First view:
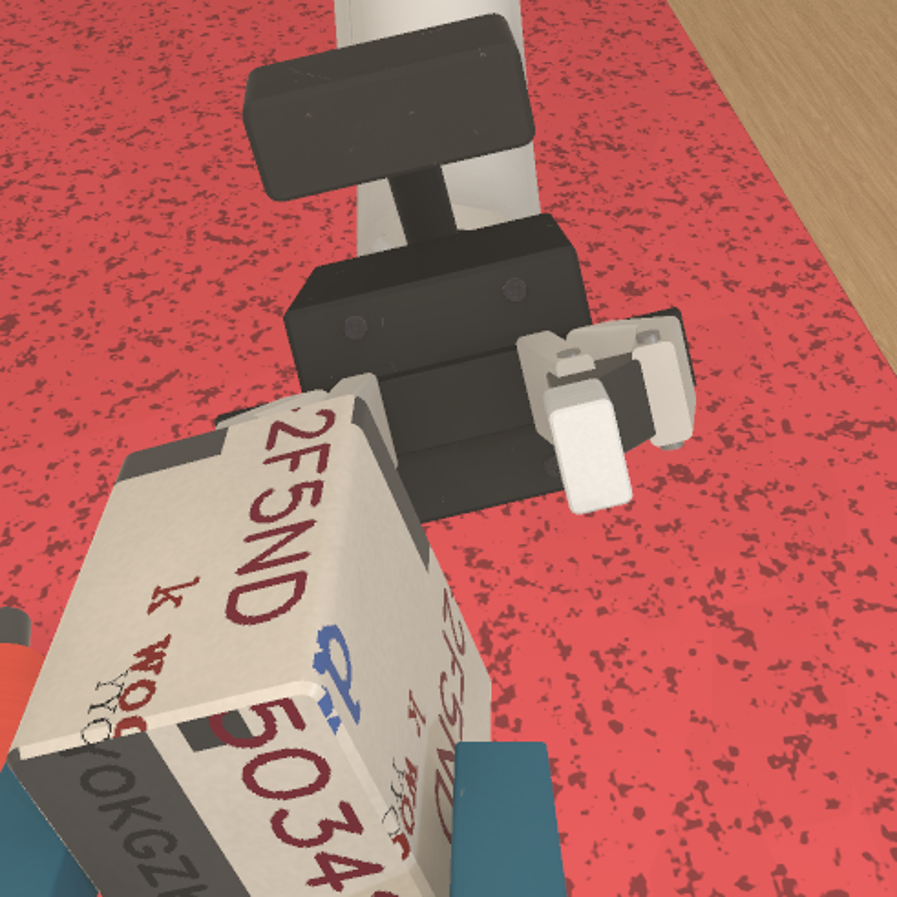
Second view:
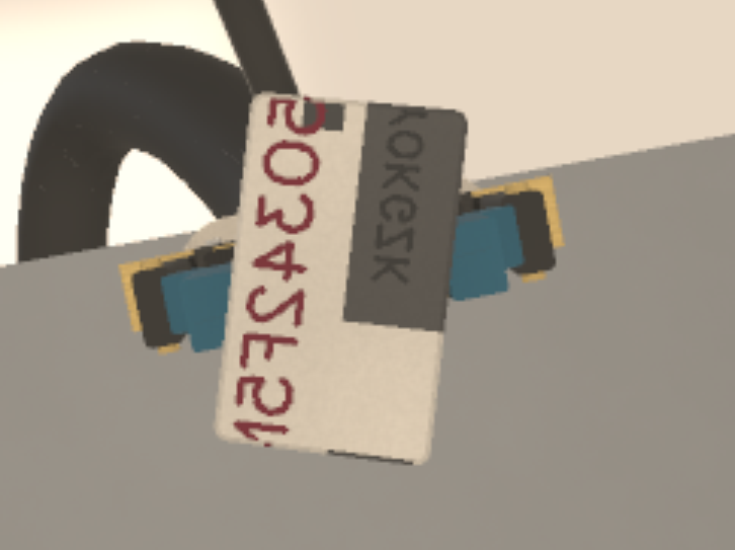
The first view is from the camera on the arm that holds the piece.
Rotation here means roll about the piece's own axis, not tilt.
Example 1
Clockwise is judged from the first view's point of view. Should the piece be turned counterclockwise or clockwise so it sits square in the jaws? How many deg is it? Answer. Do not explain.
Clockwise, 18 degrees
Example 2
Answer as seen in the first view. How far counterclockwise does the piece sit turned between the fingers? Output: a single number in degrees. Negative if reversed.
18
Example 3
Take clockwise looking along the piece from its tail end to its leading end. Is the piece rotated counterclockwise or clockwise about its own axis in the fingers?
Counterclockwise
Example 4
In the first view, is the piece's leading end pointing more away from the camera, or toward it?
Away
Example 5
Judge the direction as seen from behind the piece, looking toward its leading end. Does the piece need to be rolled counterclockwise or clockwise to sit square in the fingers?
Clockwise
